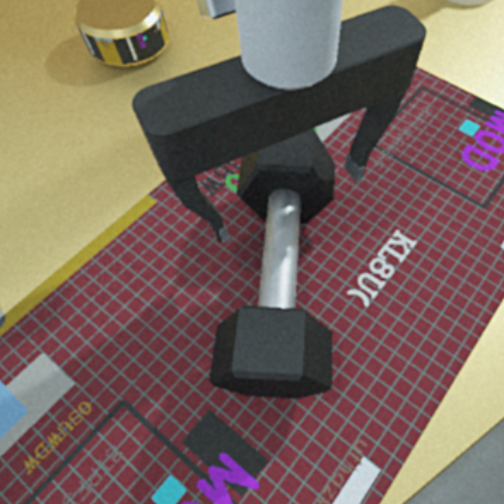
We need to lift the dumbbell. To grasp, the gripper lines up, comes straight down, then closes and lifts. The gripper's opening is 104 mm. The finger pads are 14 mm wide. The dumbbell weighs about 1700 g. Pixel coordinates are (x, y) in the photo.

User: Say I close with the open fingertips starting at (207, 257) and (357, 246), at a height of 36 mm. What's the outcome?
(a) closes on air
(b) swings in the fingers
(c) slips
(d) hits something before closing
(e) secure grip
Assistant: c
